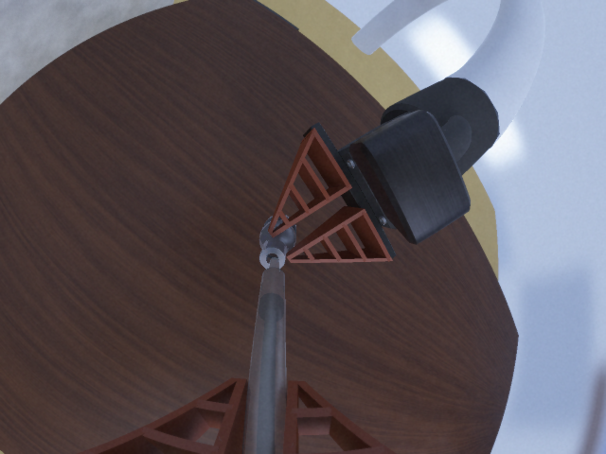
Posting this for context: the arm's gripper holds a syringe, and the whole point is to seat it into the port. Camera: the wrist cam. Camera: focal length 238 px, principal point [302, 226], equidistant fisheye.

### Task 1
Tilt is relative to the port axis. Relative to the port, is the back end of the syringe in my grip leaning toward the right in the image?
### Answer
Yes
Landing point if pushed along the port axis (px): [275, 259]
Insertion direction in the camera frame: [-0.01, -0.29, 0.96]
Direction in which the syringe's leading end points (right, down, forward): [-0.07, -0.37, 0.93]
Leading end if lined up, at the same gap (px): [271, 261]
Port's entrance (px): [272, 259]
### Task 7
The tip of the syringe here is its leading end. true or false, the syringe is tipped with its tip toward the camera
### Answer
true
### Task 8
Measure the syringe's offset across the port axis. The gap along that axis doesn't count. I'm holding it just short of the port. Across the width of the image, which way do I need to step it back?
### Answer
To the left.
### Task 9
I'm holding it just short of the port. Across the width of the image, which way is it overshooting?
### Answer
To the right.
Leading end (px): [274, 261]
